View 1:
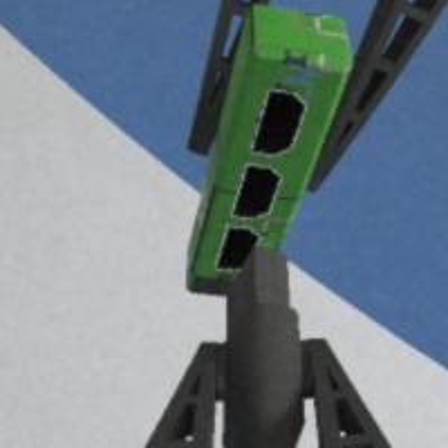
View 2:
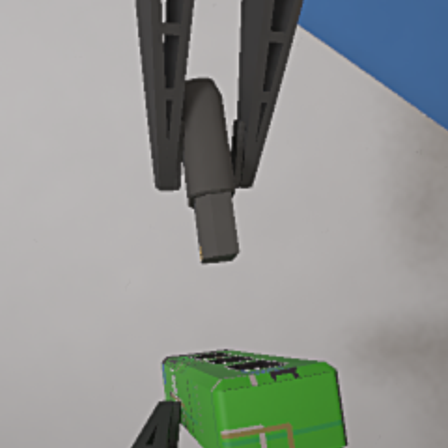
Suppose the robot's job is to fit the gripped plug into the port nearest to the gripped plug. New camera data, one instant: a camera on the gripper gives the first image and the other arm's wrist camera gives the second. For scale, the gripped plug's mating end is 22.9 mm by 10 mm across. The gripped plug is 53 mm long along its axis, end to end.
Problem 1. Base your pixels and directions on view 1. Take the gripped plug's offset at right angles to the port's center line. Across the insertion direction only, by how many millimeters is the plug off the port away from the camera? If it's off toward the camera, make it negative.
-2 mm
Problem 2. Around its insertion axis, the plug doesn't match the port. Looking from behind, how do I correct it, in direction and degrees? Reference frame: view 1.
Counter-clockwise by 7.3°
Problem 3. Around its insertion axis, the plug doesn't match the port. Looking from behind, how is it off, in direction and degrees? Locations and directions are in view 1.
Clockwise by 7.3°
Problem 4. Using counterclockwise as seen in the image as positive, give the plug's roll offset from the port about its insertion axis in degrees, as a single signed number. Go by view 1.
-7.3
